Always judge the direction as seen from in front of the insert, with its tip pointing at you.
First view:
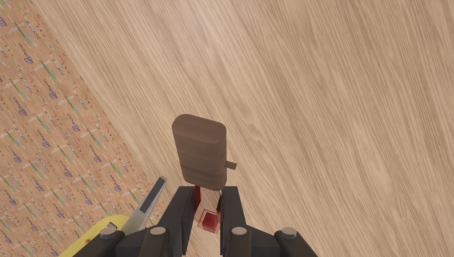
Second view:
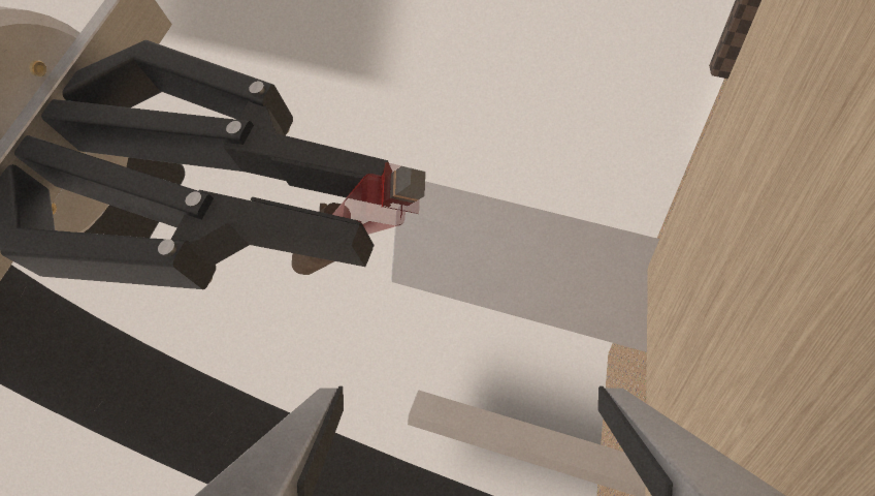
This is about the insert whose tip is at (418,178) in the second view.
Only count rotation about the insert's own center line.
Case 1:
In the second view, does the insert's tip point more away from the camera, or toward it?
toward

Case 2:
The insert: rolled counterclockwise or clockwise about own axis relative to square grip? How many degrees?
19 degrees counterclockwise

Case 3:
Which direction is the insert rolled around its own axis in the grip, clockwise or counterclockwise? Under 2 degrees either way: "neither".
counterclockwise
